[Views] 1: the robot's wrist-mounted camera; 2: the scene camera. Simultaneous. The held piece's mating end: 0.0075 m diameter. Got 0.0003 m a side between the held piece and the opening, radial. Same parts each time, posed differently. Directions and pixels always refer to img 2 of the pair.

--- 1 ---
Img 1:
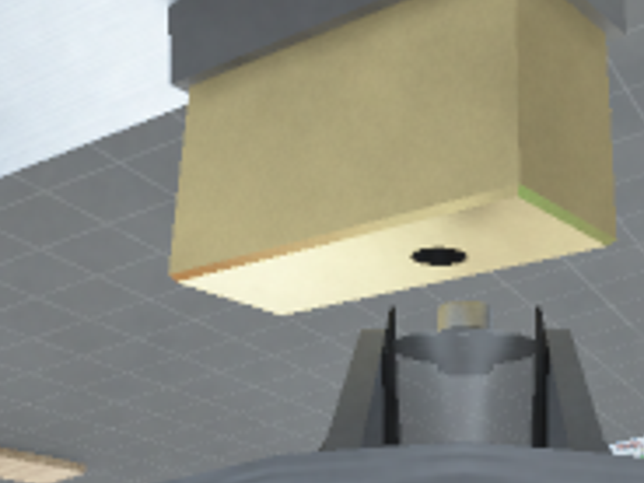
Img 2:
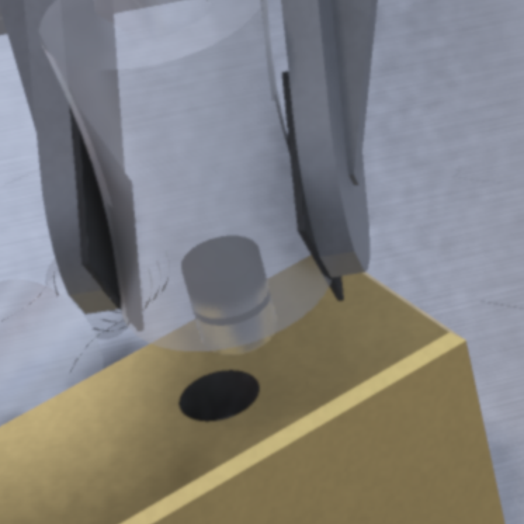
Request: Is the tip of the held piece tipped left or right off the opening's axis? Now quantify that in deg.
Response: 0°

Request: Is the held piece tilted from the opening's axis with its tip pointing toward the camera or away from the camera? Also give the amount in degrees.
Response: 0°

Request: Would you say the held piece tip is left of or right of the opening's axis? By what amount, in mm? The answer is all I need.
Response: 3.5 mm right
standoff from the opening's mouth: 7.2 mm

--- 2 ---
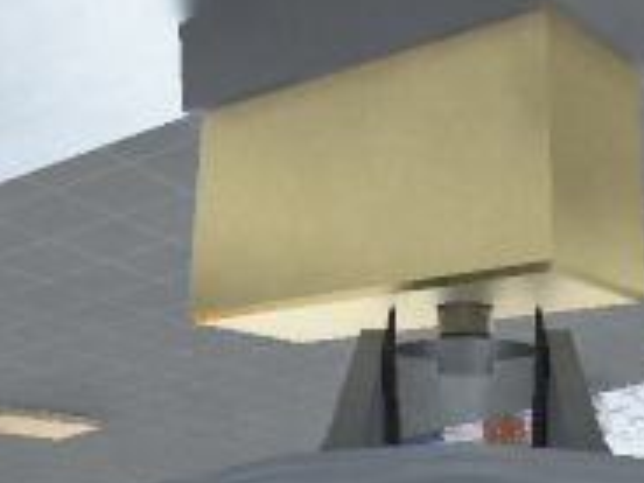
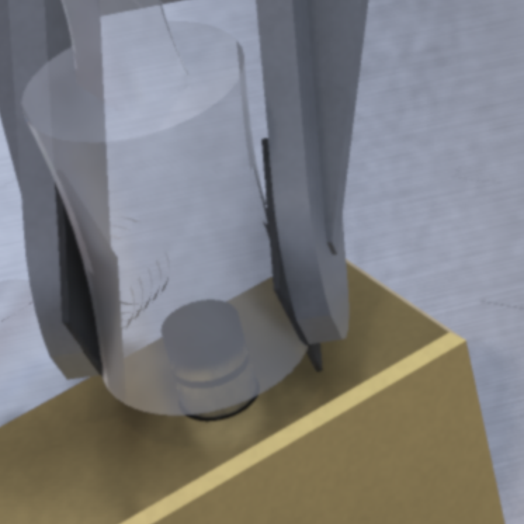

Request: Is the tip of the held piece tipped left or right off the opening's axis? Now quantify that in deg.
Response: 0°

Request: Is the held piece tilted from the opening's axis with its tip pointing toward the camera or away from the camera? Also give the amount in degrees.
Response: 0°

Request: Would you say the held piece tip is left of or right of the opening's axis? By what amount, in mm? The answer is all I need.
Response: 0.0 mm
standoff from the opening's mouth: 0.2 mm
